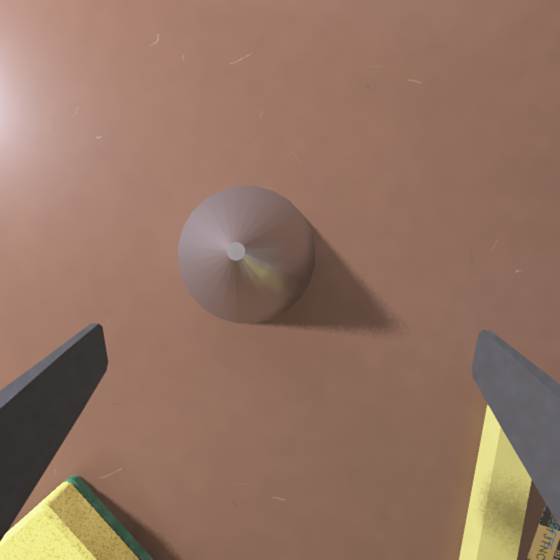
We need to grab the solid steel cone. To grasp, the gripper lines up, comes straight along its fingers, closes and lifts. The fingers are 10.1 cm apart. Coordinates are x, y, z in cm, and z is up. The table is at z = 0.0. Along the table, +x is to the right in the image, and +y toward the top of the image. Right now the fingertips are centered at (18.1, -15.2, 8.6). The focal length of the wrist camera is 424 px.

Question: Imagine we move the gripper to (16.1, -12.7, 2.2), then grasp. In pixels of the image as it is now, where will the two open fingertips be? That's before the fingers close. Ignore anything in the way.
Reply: (123, 258) and (361, 261)

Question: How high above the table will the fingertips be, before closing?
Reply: 2.2 cm

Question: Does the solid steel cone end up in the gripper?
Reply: No.
